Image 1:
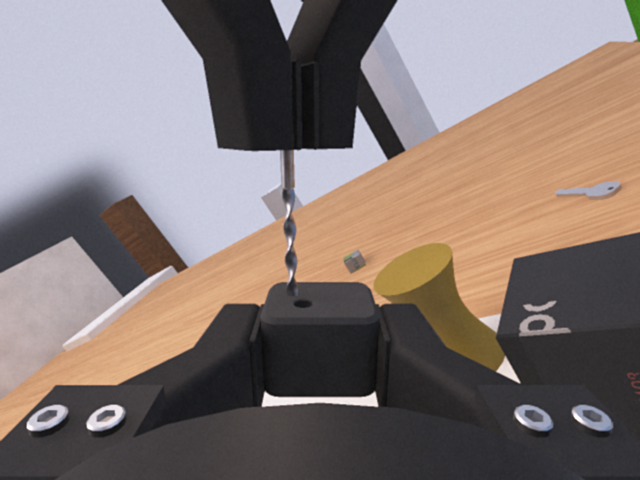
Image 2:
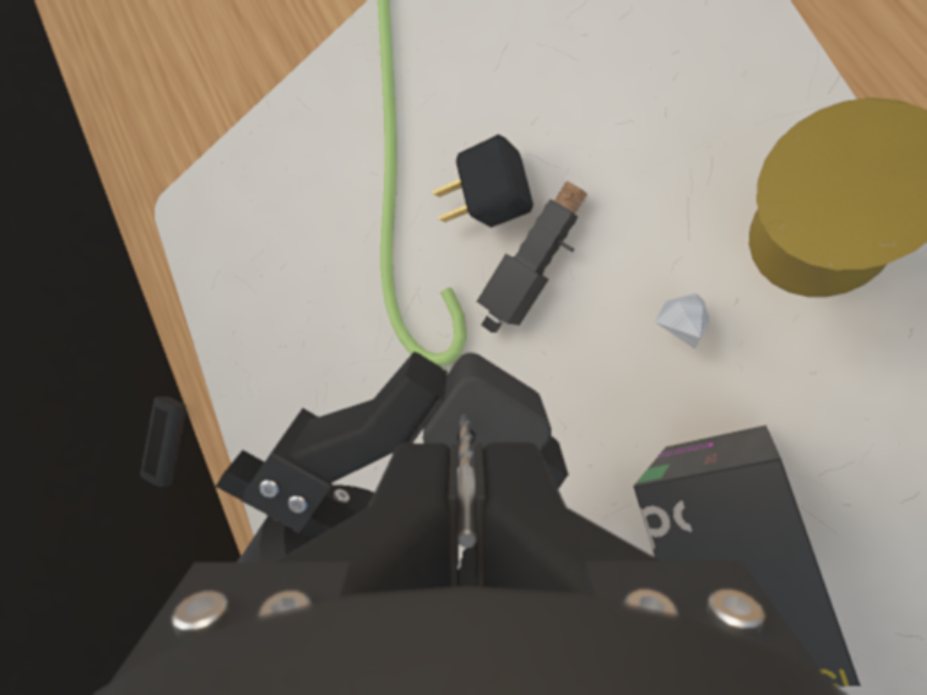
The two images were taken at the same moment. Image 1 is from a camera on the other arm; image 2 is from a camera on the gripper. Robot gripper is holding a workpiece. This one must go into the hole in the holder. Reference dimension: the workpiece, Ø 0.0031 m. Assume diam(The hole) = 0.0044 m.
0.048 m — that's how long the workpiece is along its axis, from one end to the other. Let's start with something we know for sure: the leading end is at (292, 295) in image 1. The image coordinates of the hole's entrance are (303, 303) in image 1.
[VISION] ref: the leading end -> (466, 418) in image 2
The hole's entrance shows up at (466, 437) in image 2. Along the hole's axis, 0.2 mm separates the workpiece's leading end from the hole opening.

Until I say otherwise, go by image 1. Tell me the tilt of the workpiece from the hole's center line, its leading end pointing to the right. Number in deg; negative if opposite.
+1
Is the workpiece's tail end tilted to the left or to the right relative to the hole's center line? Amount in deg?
left, 1 degree
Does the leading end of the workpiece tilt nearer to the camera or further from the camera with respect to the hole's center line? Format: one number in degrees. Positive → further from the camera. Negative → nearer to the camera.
-1
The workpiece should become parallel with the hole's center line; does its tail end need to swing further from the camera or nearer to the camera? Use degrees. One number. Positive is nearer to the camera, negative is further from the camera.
+1
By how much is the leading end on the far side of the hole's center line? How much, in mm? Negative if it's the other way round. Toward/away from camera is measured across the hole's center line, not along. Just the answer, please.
+4.4
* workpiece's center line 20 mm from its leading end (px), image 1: (289, 215)
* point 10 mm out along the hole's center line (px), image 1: (302, 263)
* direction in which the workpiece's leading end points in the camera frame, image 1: [0.02, 0.97, 0.25]
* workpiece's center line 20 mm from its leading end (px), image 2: (466, 457)
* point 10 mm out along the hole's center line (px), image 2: (467, 458)
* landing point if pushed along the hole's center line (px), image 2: (466, 418)
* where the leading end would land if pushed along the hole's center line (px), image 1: (292, 295)
